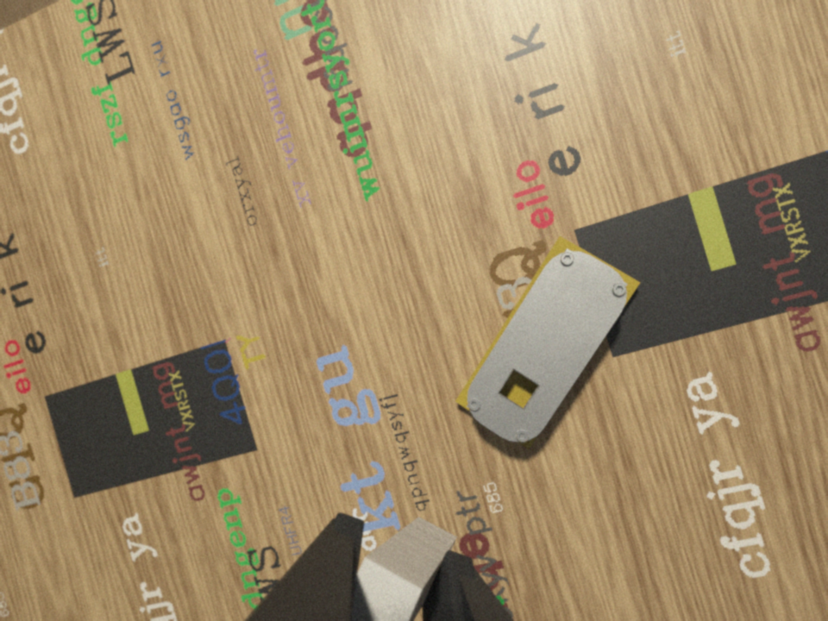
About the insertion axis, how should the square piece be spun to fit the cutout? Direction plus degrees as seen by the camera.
CW 9°
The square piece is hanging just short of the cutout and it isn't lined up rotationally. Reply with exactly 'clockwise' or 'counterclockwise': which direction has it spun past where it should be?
counterclockwise
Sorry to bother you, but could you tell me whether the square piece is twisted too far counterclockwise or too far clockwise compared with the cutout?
Counterclockwise
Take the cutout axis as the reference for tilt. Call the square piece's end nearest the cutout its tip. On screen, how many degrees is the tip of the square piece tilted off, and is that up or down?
16°, down
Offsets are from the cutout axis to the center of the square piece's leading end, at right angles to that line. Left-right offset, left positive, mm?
20.2 mm
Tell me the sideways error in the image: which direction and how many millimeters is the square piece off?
Left, 20.2 mm
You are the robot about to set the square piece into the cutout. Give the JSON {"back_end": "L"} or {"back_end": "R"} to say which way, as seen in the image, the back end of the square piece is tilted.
{"back_end": "R"}
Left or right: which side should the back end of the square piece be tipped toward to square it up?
Left
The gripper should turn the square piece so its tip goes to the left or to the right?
So the tip goes to the right.
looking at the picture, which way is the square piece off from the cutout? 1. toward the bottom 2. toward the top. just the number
1
